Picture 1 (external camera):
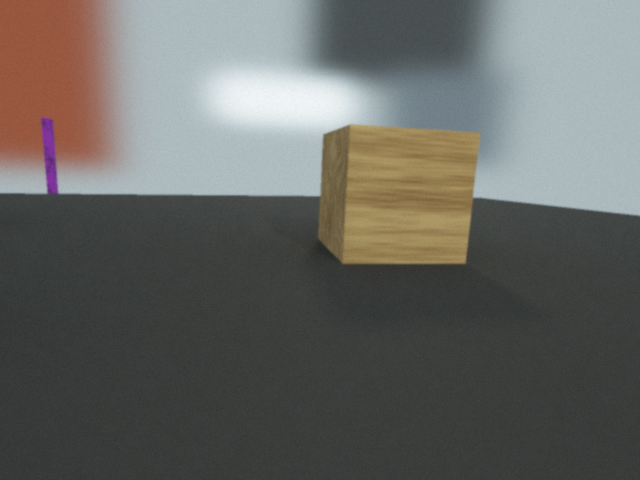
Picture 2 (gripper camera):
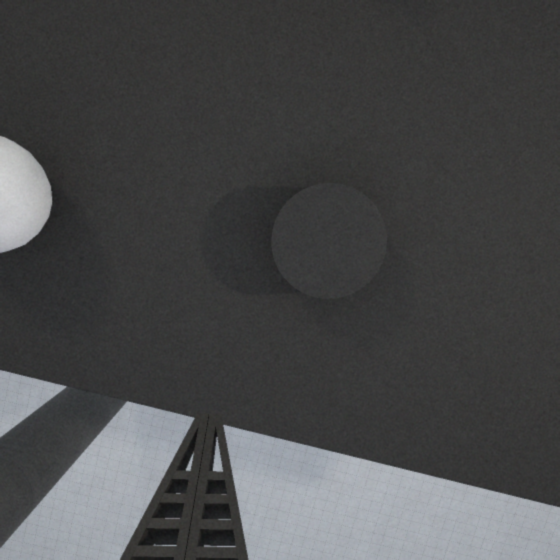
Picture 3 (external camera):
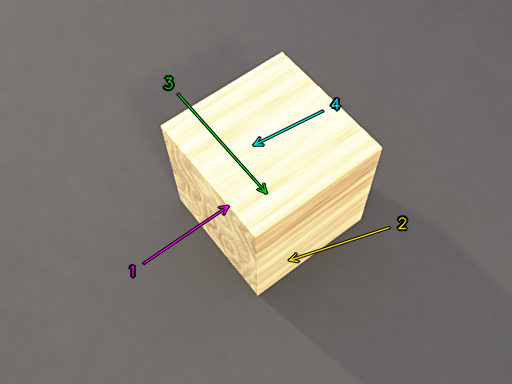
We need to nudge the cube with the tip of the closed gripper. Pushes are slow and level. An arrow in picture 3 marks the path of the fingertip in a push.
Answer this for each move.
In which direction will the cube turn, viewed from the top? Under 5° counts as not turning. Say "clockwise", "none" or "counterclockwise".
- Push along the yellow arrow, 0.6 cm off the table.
clockwise
